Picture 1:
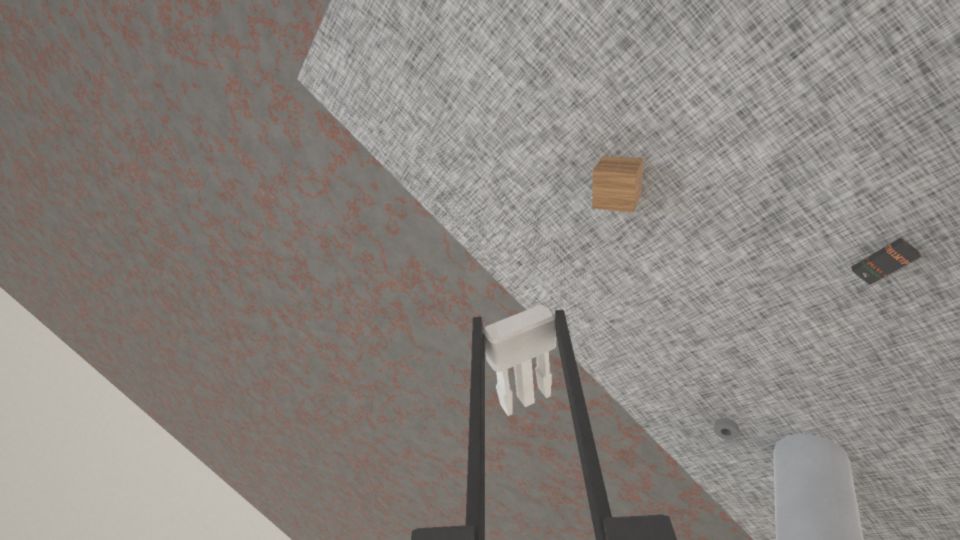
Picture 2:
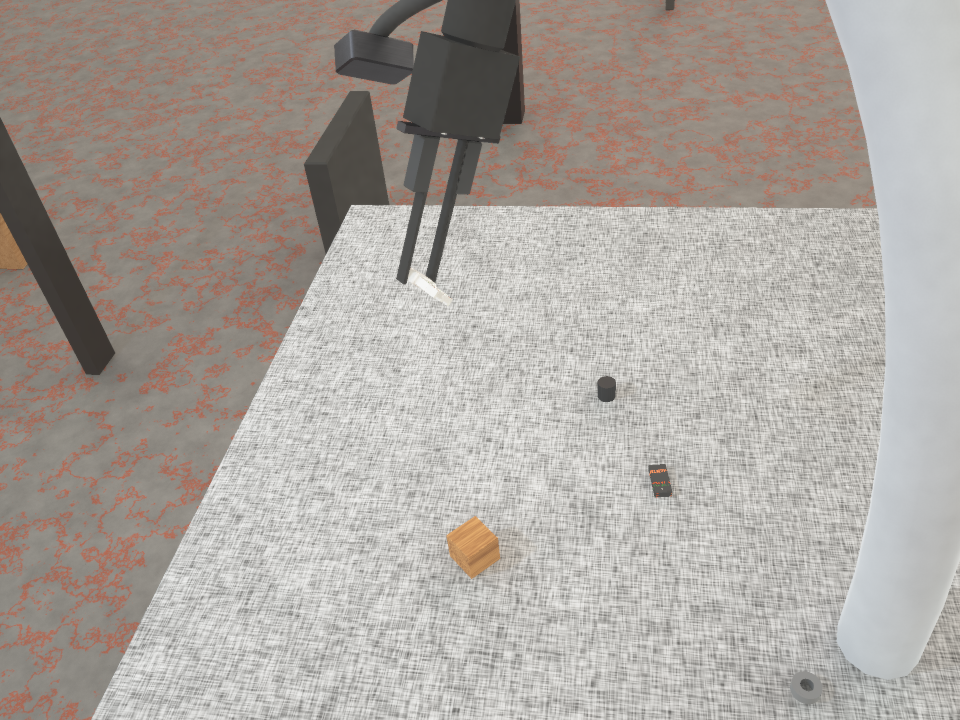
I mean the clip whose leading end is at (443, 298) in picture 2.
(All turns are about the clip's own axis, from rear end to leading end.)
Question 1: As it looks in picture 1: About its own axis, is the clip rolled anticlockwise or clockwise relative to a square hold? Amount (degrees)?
anticlockwise, 25°

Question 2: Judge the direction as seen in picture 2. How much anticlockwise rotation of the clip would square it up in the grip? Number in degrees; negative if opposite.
25

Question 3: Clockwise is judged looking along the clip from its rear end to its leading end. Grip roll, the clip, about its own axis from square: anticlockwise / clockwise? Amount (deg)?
anticlockwise, 25°
